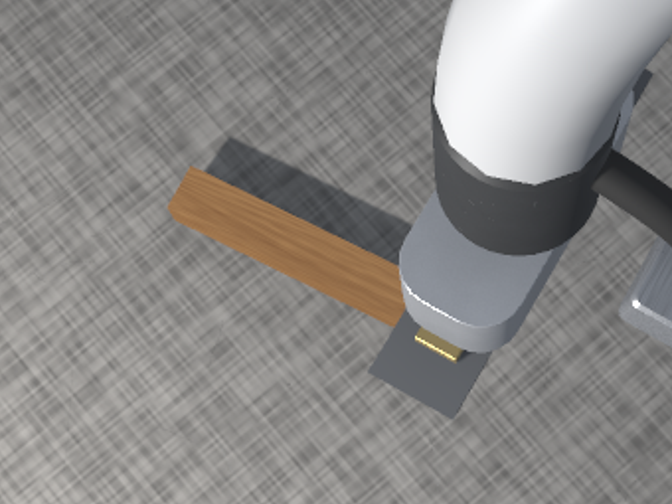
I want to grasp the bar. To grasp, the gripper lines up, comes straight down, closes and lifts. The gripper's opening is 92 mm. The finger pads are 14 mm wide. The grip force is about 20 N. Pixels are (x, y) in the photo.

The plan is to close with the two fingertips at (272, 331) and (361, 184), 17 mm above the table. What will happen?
It's held firmly, and lifts cleanly.
